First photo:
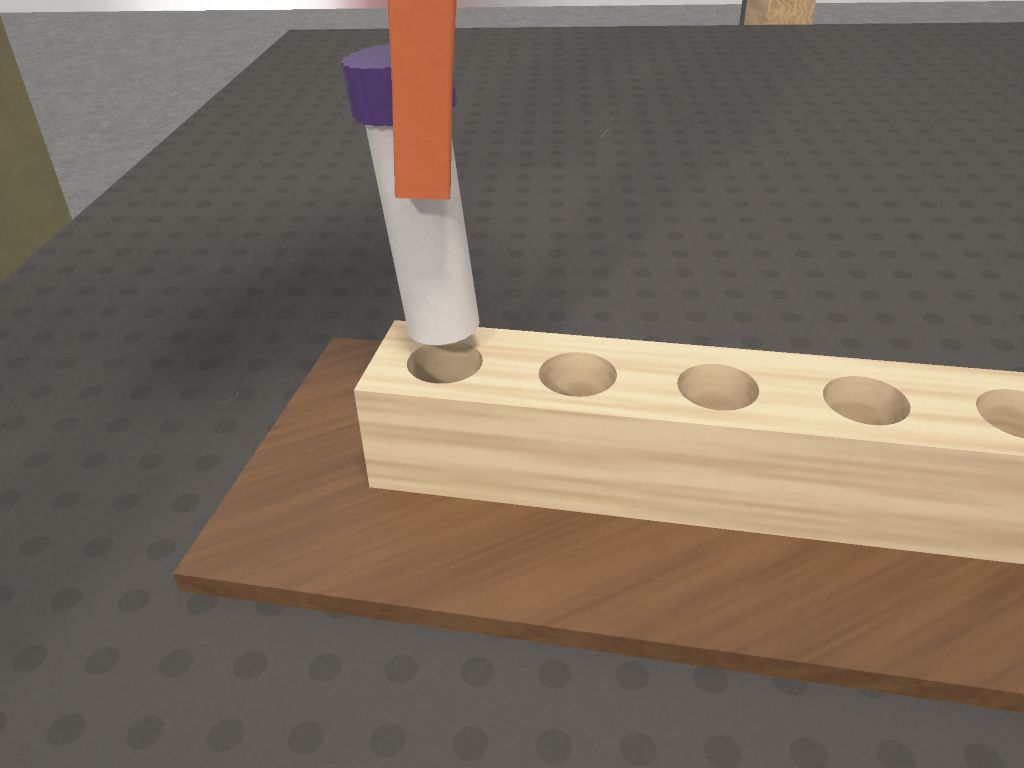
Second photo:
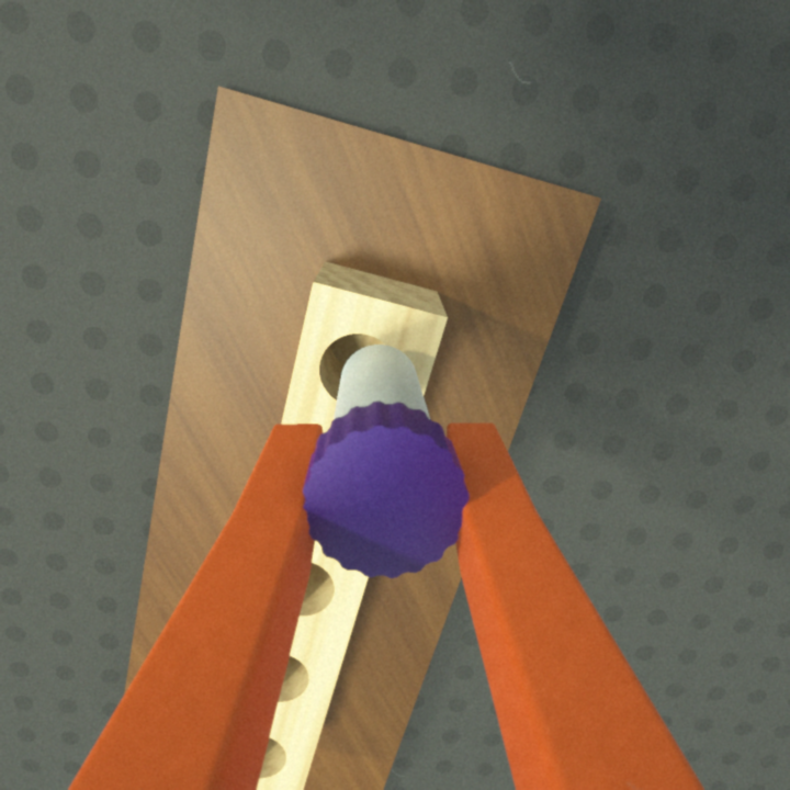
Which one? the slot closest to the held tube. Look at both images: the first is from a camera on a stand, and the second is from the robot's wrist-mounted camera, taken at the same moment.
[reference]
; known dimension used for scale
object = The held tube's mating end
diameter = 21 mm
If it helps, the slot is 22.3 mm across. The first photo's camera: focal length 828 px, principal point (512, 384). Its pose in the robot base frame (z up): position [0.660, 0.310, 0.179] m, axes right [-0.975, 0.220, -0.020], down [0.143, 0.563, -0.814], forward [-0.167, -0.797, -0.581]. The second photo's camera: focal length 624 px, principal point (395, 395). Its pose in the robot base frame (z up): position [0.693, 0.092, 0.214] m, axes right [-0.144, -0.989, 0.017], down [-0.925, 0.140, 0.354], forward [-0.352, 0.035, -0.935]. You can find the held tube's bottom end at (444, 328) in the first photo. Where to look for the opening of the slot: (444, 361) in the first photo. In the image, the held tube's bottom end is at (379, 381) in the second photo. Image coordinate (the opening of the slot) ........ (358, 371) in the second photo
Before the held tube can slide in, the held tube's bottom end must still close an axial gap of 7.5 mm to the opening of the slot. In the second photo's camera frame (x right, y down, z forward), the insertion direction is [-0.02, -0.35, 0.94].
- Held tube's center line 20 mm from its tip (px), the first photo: (433, 267)
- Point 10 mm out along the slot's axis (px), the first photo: (442, 332)
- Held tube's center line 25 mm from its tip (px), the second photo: (380, 407)
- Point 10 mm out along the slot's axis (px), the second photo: (356, 382)
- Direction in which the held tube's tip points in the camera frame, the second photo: [-0.04, -0.27, 0.96]
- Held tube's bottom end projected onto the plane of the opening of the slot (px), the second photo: (379, 372)
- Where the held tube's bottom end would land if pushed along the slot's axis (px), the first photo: (446, 350)
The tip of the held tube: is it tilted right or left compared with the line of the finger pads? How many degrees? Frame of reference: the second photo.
1 deg left
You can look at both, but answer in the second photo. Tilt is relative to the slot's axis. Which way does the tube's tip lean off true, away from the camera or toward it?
Away
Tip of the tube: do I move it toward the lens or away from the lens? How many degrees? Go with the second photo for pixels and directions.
Toward the lens, 5°
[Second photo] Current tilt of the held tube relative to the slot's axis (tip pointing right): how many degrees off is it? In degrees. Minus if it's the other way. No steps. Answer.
-1
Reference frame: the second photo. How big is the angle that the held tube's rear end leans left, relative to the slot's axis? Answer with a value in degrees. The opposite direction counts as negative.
-1
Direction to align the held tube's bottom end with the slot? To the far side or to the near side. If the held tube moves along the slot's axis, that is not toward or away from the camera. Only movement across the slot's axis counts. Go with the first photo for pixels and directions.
Near side
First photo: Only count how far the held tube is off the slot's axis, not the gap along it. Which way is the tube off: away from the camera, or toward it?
away
